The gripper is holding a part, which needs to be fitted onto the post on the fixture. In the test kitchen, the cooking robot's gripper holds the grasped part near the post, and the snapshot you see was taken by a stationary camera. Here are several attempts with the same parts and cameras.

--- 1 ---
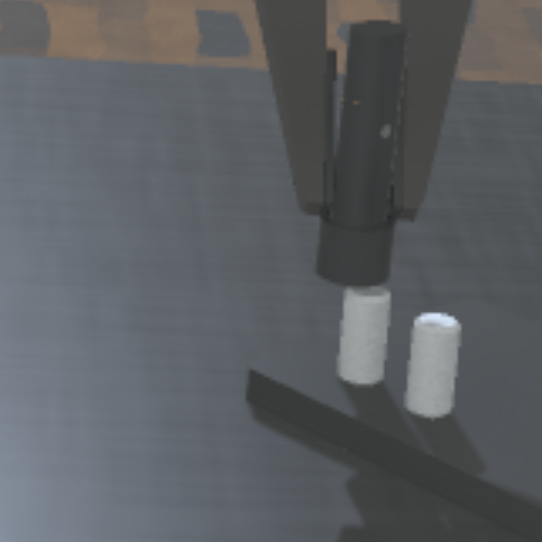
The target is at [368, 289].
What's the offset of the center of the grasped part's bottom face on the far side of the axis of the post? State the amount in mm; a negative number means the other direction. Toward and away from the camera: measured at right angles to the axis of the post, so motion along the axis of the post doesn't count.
3.0
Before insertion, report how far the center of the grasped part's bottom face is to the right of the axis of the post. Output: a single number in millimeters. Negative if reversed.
-3.5

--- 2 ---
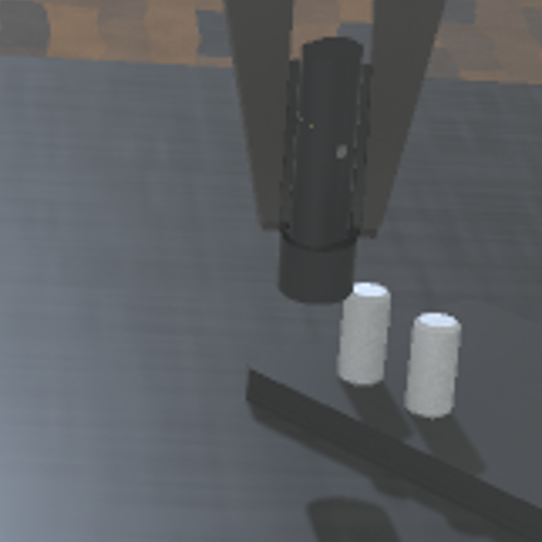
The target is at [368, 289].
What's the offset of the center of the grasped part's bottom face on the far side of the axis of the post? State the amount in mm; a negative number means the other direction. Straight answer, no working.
-7.8
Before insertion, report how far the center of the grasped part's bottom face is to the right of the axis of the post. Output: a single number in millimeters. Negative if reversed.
-10.2

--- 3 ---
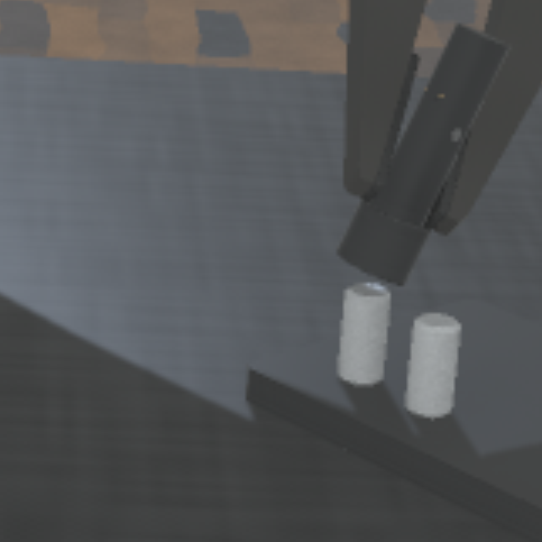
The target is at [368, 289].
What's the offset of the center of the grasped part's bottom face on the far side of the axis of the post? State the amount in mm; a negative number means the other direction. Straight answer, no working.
-1.6
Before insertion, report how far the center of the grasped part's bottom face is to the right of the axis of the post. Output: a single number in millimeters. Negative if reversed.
-0.1

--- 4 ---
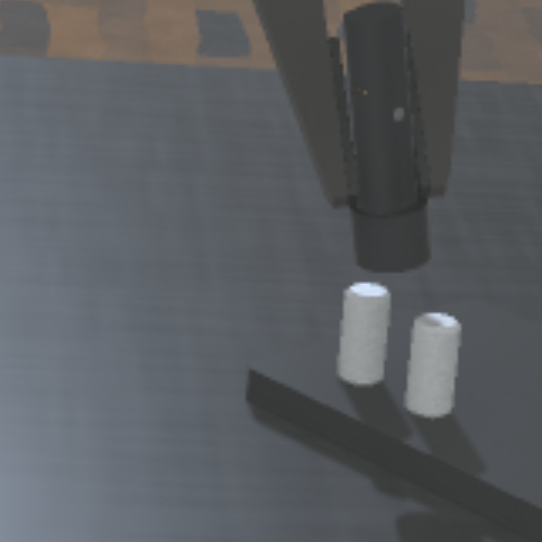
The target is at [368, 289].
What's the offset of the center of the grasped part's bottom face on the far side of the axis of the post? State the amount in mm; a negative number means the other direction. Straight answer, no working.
-3.2
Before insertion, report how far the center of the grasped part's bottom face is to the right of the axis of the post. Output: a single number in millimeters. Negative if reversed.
4.1

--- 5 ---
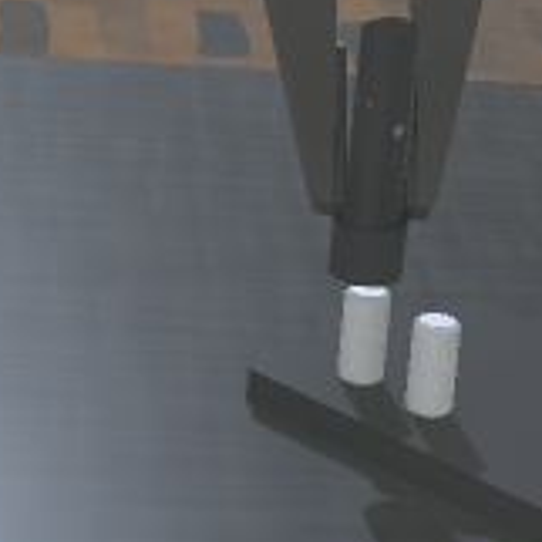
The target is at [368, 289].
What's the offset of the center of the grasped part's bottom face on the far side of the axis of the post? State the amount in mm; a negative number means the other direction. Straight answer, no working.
-3.7
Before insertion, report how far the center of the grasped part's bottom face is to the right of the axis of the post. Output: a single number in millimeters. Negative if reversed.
-1.0

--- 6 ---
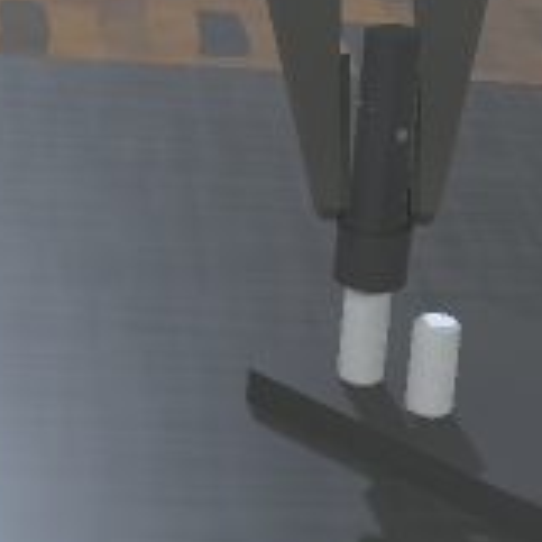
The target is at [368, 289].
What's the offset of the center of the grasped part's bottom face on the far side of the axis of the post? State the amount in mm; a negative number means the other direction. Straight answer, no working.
0.0
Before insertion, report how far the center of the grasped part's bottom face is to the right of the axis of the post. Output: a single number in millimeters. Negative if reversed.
0.0

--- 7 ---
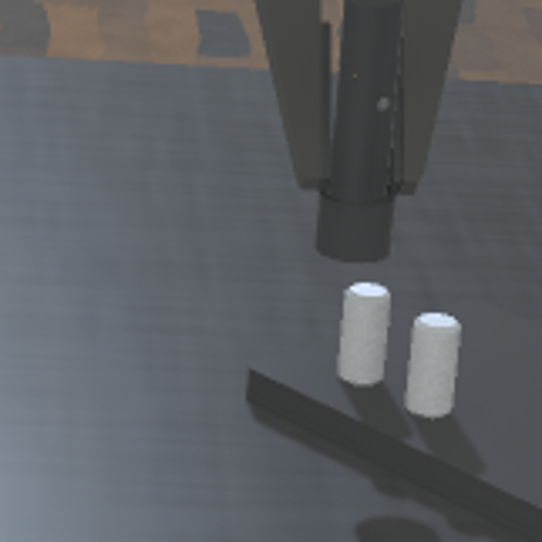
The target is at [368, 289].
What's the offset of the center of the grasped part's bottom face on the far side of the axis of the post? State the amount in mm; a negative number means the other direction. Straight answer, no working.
-5.0
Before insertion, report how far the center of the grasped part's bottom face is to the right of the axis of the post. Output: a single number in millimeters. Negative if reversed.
-3.8

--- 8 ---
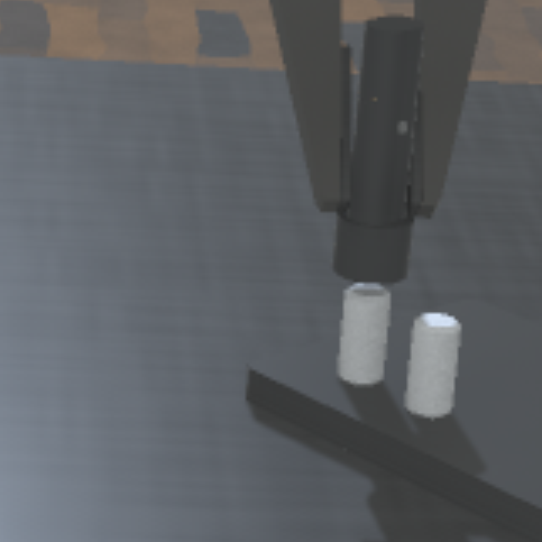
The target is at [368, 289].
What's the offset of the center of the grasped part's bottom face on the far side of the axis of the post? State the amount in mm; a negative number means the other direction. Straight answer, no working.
0.1
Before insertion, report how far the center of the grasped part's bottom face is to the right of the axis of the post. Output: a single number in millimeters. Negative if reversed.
-0.1
